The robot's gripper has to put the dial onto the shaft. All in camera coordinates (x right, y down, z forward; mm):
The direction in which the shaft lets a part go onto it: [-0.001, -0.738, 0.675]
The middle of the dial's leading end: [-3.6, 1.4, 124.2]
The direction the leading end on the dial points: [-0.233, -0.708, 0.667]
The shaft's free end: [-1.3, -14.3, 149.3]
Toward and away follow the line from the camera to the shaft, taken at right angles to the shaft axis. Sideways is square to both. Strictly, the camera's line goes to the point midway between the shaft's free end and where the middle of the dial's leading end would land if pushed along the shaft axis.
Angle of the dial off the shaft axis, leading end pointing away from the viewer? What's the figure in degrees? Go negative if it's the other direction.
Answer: 1
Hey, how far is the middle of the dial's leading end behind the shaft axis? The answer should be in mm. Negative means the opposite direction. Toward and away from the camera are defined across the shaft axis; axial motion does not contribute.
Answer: -7.9
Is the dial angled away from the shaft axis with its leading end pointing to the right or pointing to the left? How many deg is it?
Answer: 13 degrees left
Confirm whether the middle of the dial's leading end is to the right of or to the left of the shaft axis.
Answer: Left
